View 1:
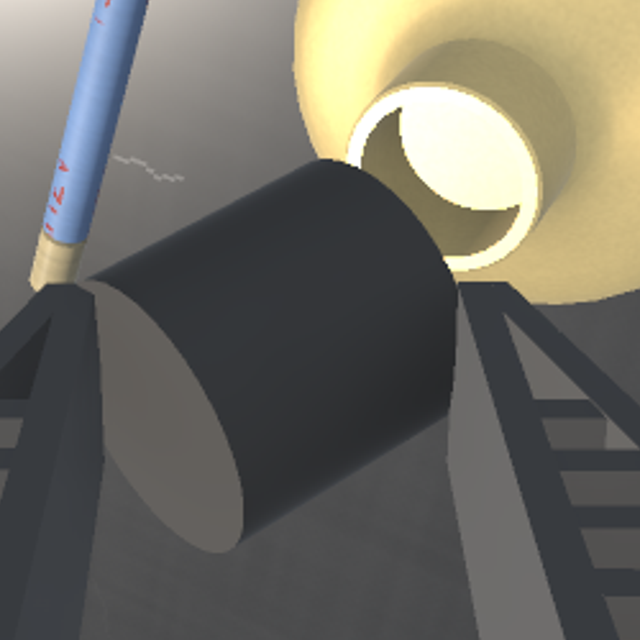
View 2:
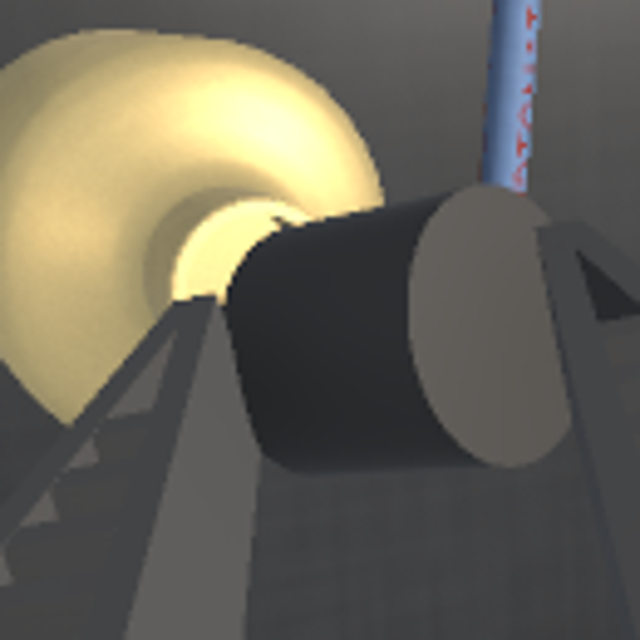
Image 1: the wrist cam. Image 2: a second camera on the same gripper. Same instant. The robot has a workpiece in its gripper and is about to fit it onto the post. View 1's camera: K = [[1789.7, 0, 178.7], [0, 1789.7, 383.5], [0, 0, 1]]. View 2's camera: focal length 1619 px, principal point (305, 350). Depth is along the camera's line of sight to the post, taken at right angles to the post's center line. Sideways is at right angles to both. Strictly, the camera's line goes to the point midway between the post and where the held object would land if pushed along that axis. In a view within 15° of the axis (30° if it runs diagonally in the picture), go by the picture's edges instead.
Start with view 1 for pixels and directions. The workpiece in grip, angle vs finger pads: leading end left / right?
Right
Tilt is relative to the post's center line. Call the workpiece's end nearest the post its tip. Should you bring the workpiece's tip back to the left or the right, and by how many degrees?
The left, 18.5°
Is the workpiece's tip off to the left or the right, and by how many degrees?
The right, 18.5°
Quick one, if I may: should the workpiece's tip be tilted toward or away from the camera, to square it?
Away
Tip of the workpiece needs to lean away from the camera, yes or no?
Yes
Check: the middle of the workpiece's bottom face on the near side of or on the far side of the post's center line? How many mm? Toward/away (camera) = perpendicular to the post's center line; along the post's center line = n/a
2.7 mm to the near side
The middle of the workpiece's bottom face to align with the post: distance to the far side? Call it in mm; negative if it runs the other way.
2.7
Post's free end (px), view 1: (439, 180)
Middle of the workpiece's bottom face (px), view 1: (375, 290)
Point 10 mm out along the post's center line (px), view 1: (405, 222)
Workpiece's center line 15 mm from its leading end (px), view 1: (248, 362)
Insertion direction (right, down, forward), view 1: [0.45, -0.50, 0.74]
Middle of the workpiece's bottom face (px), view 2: (312, 350)
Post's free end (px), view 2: (257, 288)
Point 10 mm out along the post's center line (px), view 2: (285, 302)
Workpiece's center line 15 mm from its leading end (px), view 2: (417, 336)
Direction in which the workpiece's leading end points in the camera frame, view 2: [-0.69, 0.09, 0.72]
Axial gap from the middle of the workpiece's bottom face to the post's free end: 26.0 mm
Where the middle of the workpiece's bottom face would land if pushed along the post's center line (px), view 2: (236, 305)
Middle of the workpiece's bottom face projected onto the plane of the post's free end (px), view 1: (468, 175)
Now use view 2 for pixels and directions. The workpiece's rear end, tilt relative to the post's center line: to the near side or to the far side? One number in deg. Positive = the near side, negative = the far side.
-14.2
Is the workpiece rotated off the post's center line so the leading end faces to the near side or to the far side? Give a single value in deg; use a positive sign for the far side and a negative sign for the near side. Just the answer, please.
-14.2
